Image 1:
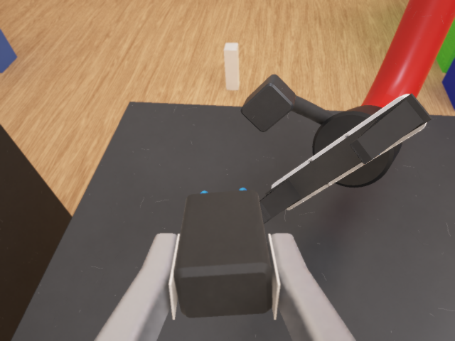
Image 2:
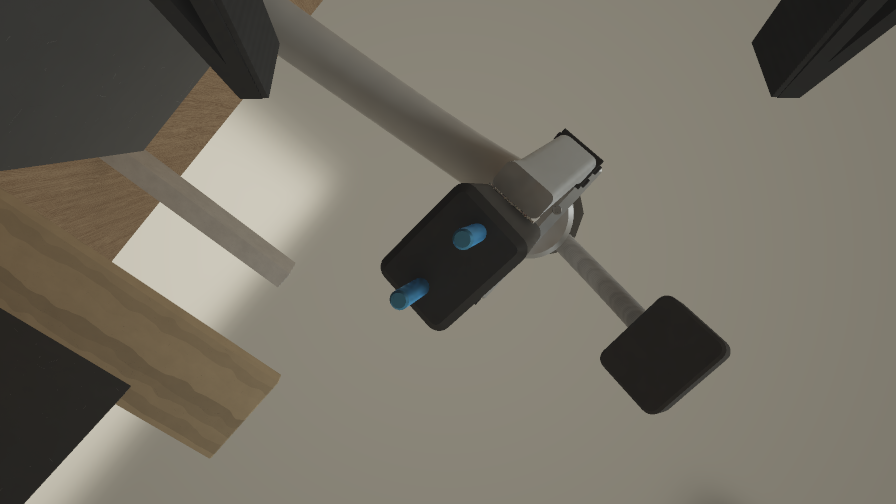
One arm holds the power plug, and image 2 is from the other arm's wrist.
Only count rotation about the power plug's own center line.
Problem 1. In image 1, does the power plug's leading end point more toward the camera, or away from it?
Away
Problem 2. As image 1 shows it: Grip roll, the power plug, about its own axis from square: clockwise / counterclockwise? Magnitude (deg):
Counterclockwise, 5°
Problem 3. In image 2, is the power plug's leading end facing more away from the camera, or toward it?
Toward
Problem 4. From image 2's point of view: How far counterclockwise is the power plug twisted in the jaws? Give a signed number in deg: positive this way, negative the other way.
-5
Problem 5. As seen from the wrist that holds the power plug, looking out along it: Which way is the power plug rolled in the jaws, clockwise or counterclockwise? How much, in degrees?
Counterclockwise, 5°
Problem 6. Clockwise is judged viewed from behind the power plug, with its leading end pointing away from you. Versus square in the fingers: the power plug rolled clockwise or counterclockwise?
Counterclockwise
